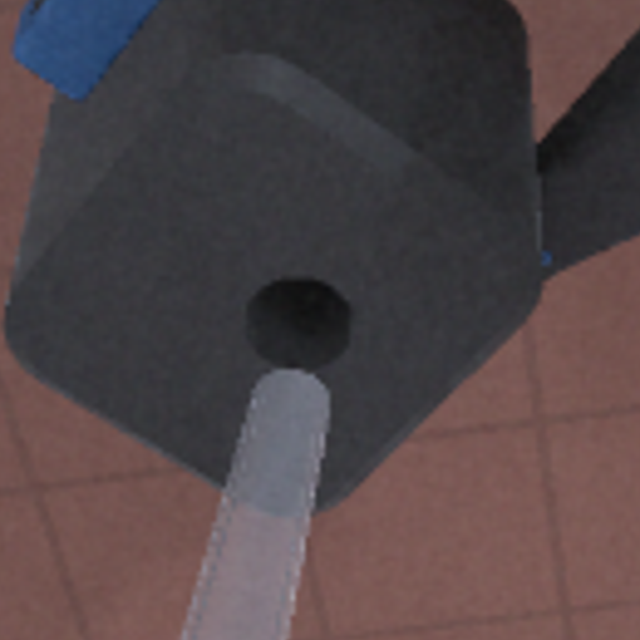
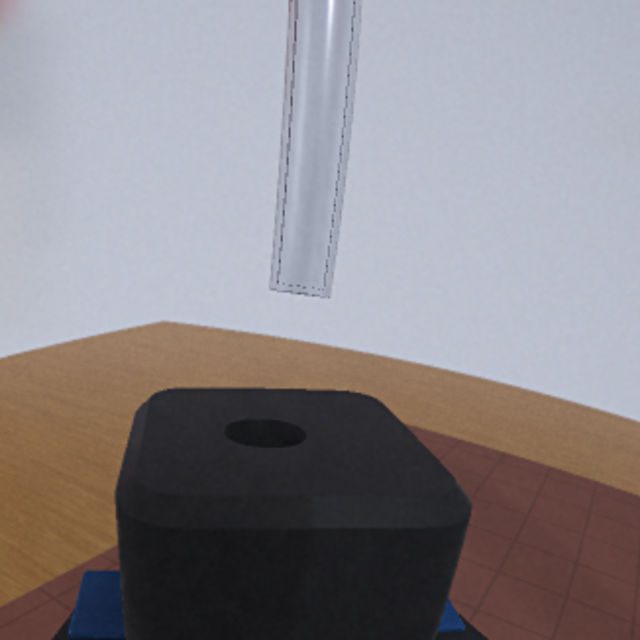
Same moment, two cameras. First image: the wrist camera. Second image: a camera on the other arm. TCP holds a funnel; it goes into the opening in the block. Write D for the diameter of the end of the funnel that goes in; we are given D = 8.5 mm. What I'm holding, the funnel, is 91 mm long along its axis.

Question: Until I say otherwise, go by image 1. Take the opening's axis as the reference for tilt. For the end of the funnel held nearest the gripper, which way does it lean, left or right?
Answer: left
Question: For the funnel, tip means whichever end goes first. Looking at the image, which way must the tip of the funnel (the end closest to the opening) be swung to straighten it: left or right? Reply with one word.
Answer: left
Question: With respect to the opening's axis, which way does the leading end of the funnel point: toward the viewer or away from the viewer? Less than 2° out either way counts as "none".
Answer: none
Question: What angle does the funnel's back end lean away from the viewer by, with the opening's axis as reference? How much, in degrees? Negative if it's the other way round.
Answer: 1
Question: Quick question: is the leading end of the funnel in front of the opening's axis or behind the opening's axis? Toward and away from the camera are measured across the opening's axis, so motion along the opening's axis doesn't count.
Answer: In front
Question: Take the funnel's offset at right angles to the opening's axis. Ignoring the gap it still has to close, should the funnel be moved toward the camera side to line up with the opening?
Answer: No
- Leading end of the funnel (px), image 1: (292,401)
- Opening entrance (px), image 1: (299,324)
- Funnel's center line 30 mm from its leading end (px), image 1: (235,634)
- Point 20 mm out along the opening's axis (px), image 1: (290,458)
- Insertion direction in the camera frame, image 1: [0.03, -0.71, 0.70]
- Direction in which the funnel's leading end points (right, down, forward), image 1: [0.14, -0.71, 0.69]
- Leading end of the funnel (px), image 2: (299,293)
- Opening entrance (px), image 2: (264,432)
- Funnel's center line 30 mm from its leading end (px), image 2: (322,41)
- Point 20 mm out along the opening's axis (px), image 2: (272,269)
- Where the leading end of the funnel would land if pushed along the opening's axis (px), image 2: (290,443)
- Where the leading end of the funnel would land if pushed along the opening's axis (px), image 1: (299,284)
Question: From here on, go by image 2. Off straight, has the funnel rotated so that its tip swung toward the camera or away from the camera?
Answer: Toward the camera
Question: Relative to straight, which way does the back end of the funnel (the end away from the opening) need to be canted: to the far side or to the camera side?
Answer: Camera side
